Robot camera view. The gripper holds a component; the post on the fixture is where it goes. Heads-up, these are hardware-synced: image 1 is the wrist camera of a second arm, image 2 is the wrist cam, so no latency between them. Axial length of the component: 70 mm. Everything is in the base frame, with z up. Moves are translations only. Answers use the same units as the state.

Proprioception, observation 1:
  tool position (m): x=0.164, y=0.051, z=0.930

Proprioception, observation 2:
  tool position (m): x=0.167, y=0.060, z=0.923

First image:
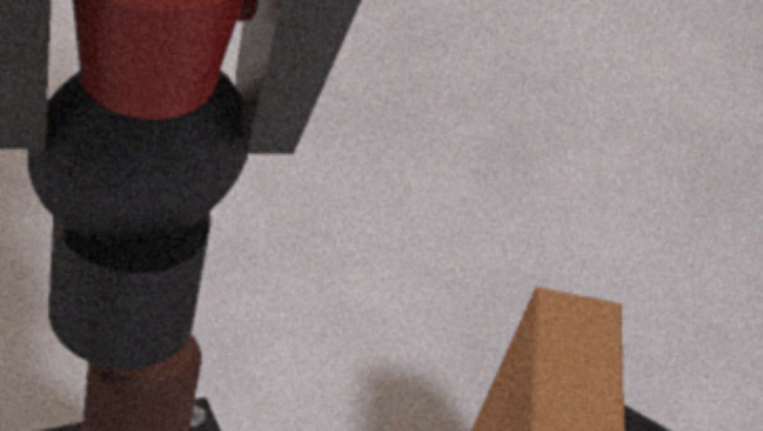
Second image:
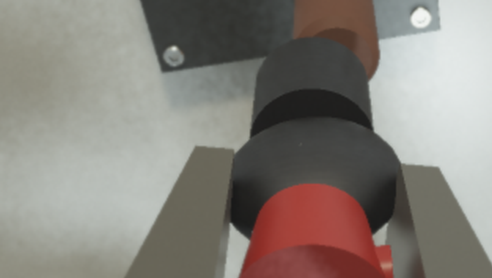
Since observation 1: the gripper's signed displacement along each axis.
x=0.003, y=0.009, z=-0.007

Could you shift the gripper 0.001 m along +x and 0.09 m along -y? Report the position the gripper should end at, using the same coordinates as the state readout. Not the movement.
x=0.168, y=-0.030, z=0.923

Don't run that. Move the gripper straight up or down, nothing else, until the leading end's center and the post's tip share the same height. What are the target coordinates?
x=0.167, y=0.060, z=0.912
